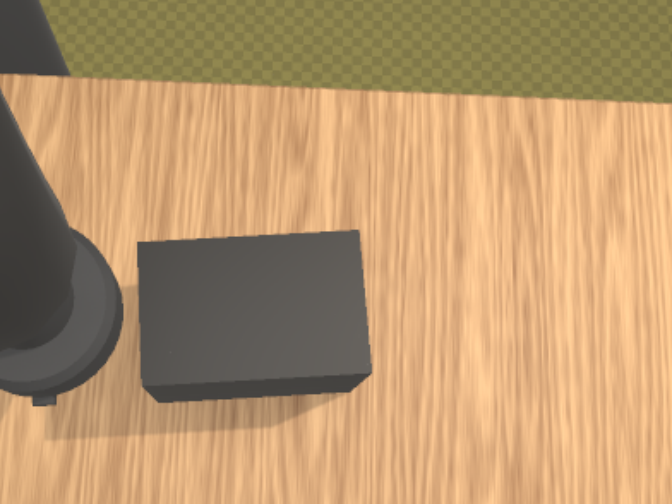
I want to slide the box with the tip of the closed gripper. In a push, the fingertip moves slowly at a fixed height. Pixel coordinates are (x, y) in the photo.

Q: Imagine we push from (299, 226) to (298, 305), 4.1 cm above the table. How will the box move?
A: It slides, and turns clockwise by about 20° (seen from above).

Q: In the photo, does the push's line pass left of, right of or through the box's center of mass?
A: Right of it

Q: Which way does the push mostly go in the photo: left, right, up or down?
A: down
